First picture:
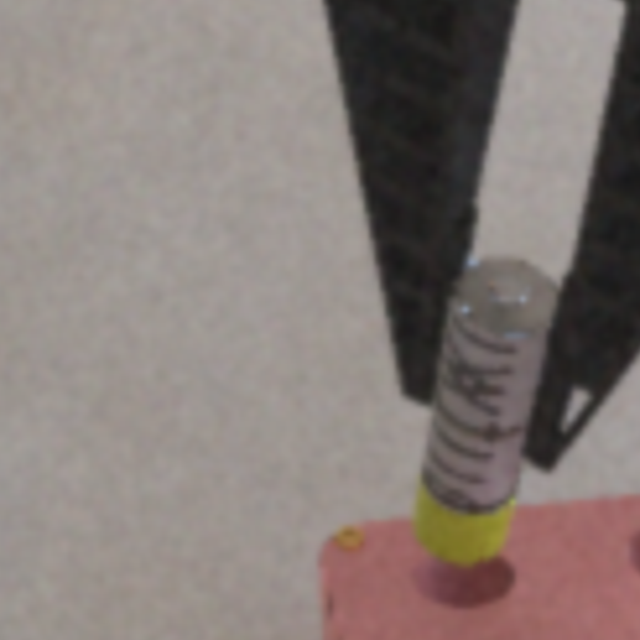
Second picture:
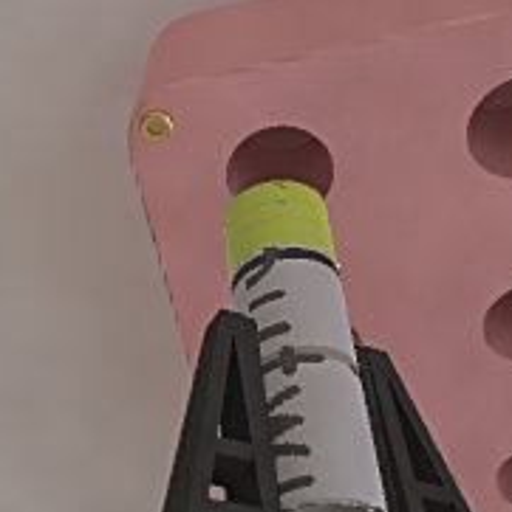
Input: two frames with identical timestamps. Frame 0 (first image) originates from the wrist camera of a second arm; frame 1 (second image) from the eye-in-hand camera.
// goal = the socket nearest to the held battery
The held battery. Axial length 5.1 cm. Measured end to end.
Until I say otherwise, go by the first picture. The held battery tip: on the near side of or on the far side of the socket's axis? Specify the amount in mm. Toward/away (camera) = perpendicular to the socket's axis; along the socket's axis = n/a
1.2 mm to the near side

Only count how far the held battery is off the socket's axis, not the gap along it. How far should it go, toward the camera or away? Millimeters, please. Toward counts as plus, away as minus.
-1.2 mm

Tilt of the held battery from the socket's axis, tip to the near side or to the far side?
Far side

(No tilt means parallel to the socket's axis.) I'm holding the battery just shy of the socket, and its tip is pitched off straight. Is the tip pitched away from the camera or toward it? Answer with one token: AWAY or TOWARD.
AWAY

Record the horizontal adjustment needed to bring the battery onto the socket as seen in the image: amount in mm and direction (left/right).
0.7 mm right

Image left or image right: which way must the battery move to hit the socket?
Image right
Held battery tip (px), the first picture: [459, 527]
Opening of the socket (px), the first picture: [464, 576]
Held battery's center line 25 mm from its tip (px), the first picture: [482, 419]
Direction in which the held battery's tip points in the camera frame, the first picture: [-0.21, 0.53, 0.82]
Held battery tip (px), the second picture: [273, 216]
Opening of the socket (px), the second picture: [279, 174]
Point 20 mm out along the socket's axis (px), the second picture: [278, 245]
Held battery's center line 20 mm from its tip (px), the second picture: [291, 326]
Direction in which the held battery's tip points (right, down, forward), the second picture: [0.01, -0.81, 0.59]
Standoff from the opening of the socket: 10.2 mm
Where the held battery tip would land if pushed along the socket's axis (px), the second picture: [274, 181]
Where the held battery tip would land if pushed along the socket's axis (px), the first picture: [459, 581]
